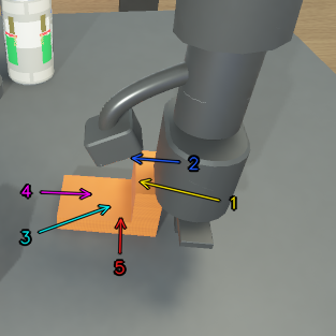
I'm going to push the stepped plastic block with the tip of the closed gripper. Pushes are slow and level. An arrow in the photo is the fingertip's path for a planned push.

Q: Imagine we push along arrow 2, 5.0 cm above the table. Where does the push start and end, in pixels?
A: From (179, 162) to (132, 158)

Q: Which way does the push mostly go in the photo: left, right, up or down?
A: left

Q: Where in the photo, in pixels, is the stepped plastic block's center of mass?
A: (121, 198)

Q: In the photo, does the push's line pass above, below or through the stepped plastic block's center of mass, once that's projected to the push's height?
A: Above it

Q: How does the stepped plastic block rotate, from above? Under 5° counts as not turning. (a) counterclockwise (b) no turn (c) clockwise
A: a
